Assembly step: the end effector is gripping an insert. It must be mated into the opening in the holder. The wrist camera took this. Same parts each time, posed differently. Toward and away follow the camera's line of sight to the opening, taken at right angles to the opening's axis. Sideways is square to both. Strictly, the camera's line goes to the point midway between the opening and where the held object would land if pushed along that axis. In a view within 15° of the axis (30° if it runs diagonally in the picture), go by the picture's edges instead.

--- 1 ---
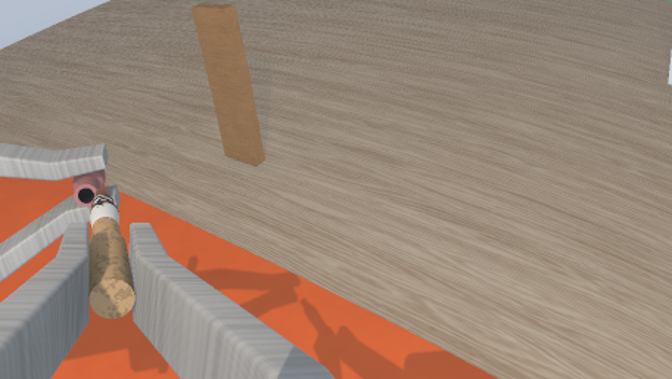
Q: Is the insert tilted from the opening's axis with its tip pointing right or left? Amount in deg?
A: Left, 4 degrees
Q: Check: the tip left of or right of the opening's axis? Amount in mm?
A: Right, 5.2 mm
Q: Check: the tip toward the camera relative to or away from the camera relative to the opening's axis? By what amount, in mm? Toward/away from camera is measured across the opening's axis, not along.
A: Toward, 4.6 mm
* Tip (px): (102, 194)
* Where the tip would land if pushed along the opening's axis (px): (103, 185)

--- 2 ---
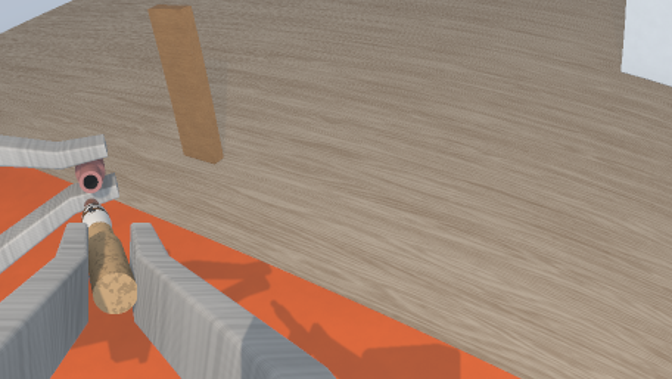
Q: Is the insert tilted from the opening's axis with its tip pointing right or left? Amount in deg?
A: Left, 4 degrees
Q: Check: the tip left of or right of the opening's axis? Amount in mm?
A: 0.0 mm
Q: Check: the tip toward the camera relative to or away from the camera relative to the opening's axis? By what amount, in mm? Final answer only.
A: 0.0 mm
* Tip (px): (91, 205)
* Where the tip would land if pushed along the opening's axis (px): (90, 182)

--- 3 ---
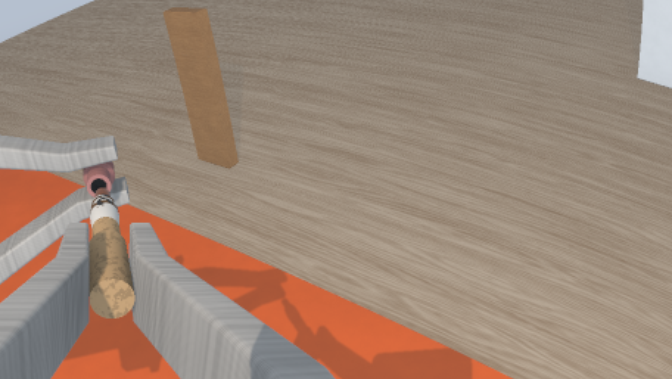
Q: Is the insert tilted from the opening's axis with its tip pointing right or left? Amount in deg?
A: Left, 1 degree
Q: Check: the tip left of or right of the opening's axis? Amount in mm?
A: Right, 1.2 mm
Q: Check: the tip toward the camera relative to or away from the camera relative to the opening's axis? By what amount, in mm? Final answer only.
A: Toward, 0.7 mm
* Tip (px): (102, 194)
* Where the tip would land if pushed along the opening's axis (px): (102, 184)

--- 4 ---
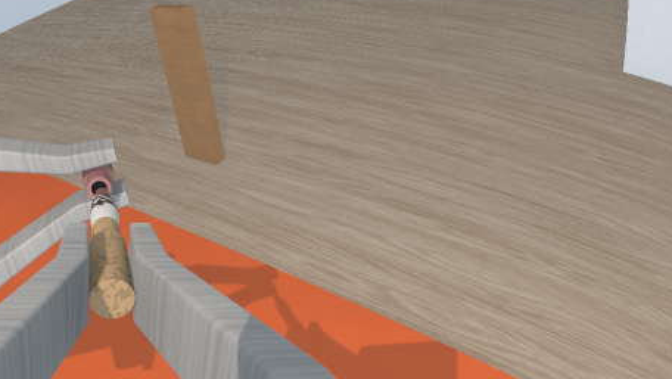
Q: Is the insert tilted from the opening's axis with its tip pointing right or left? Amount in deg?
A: 0 degrees
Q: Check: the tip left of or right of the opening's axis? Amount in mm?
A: Right, 0.9 mm
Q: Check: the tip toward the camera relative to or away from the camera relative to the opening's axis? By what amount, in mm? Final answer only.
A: Toward, 1.7 mm
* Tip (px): (102, 194)
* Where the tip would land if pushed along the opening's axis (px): (101, 183)

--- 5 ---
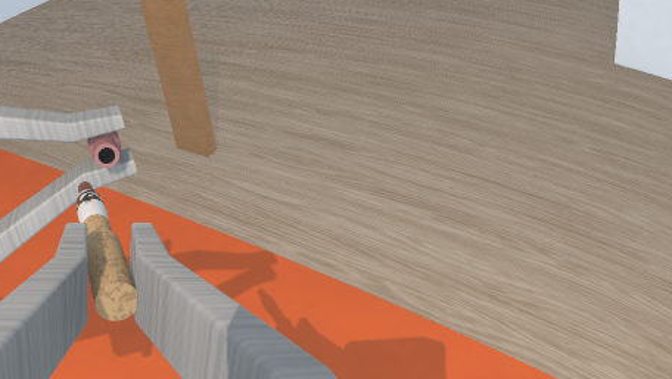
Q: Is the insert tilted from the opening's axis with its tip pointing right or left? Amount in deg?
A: Left, 4 degrees
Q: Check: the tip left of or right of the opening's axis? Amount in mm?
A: Left, 8.2 mm
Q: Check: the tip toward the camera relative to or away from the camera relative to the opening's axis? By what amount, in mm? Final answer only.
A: Away, 7.4 mm
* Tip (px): (85, 188)
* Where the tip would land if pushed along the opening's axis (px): (84, 180)

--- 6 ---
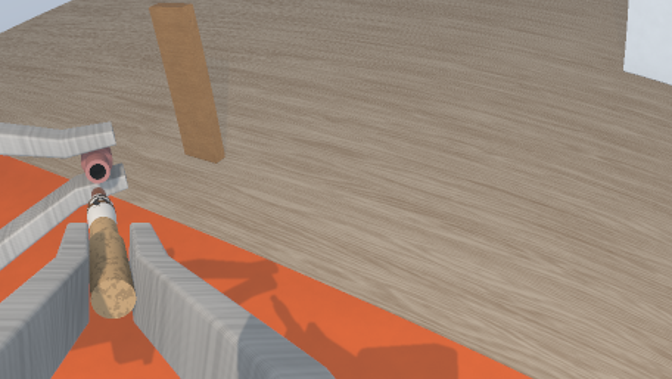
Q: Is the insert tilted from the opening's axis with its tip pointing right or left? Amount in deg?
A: Left, 1 degree
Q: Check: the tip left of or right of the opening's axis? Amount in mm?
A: Left, 0.4 mm
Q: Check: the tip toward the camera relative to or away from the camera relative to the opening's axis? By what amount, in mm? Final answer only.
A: Away, 4.1 mm
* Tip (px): (98, 194)
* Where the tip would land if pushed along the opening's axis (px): (97, 183)

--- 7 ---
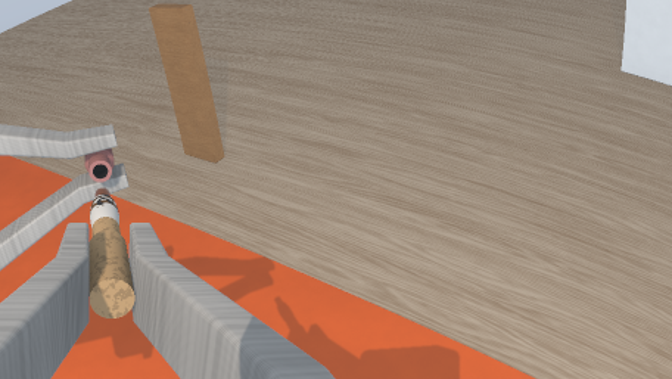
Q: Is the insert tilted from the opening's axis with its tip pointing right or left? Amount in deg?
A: 0 degrees
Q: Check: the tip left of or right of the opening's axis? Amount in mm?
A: 0.0 mm
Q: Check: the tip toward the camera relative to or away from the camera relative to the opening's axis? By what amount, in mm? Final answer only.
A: 0.0 mm
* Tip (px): (102, 194)
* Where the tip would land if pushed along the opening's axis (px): (100, 171)

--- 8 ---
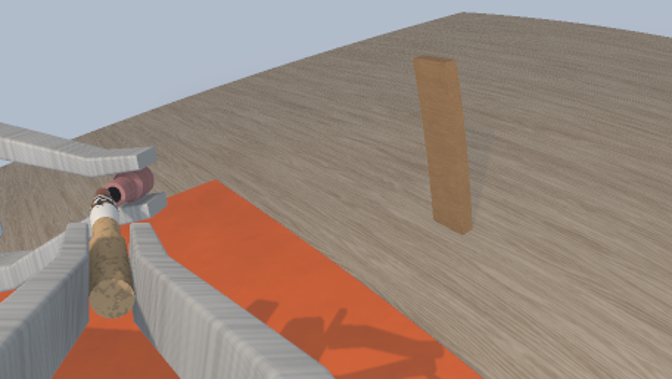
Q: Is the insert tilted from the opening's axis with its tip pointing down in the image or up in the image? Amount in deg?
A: Up, 17 degrees
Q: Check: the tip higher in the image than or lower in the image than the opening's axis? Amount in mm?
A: Higher, 1.9 mm
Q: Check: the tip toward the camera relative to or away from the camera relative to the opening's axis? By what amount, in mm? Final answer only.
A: Away, 1.7 mm
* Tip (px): (102, 194)
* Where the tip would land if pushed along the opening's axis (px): (106, 192)
